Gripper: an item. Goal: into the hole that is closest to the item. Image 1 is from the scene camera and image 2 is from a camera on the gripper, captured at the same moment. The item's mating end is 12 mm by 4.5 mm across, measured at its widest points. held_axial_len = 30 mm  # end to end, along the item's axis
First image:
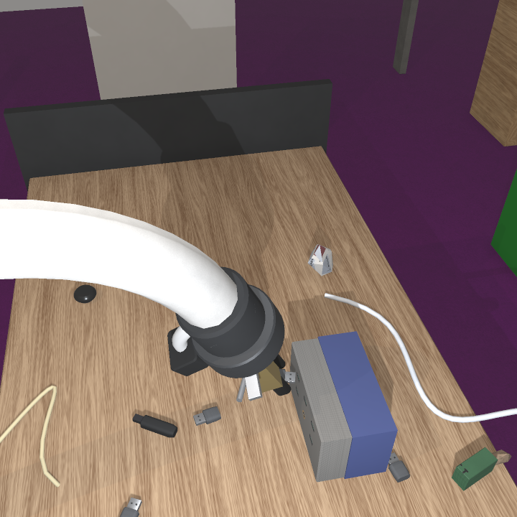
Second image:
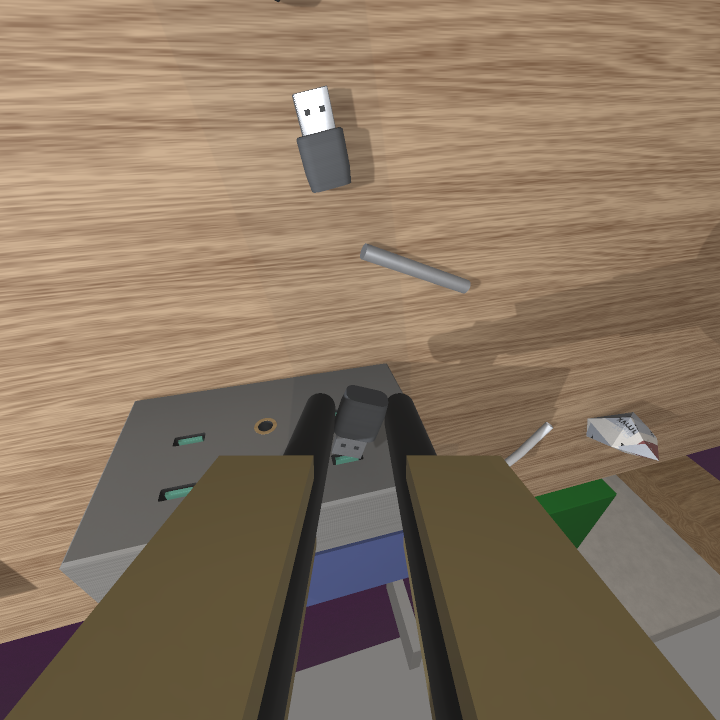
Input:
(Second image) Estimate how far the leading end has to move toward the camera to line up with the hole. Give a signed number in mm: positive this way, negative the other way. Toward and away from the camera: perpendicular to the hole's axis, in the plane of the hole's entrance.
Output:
-0.2

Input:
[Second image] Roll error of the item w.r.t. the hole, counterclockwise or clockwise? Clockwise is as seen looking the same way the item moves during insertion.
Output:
Clockwise

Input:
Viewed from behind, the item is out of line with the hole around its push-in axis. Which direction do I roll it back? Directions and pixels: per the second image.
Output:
Counterclockwise

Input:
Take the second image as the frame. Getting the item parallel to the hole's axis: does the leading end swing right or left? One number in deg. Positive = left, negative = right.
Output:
-16.2

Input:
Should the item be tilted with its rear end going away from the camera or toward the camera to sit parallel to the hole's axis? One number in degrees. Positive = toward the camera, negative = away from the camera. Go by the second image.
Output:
2.4

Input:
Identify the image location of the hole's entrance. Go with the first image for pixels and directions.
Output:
(298, 377)

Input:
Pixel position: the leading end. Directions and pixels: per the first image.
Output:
(295, 377)

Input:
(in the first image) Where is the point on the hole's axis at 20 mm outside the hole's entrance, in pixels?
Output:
(280, 379)

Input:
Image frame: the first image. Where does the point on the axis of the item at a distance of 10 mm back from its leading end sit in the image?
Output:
(286, 377)

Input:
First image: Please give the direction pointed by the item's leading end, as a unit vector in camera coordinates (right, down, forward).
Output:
[0.99, 0.08, -0.07]

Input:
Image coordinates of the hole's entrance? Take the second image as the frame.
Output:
(347, 457)

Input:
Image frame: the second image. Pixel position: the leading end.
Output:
(346, 452)

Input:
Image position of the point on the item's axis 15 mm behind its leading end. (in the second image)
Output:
(356, 425)

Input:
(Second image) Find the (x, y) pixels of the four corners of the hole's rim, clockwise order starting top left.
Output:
(330, 455), (360, 449), (364, 459), (333, 465)

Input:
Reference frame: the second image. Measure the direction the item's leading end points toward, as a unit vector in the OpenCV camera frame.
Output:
[-0.27, 0.82, 0.50]

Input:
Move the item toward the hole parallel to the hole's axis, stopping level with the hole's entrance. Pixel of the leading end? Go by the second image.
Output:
(346, 457)

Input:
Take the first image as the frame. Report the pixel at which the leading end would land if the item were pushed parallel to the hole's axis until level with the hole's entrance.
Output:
(298, 377)
